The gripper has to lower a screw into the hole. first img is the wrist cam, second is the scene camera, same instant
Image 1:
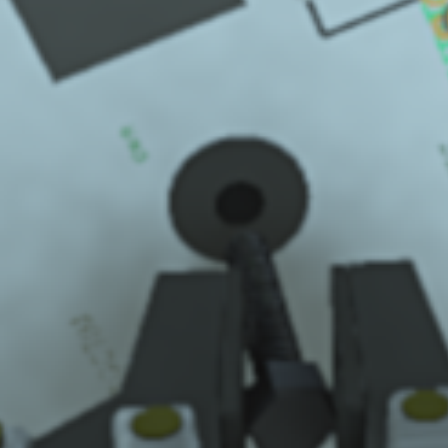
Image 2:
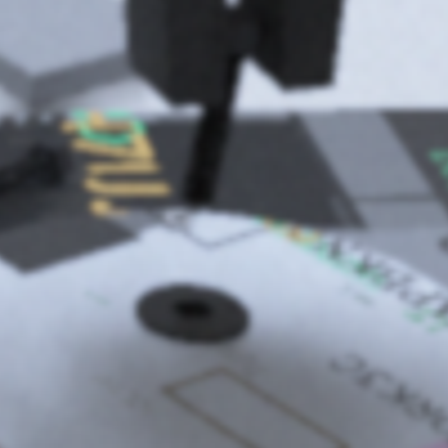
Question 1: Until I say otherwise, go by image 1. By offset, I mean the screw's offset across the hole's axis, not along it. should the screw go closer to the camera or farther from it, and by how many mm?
farther from the camera, 3.6 mm
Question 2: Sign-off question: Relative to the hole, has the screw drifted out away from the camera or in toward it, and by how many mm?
In toward the camera, 3.6 mm
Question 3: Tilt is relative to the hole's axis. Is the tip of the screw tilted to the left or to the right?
The tip is tilted to the left.
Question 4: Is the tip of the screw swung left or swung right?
It's swung left.
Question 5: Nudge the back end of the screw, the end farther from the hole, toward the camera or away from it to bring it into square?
Toward the camera
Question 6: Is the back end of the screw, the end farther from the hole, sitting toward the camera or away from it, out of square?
Away from it
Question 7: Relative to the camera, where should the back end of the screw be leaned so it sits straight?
Toward the camera
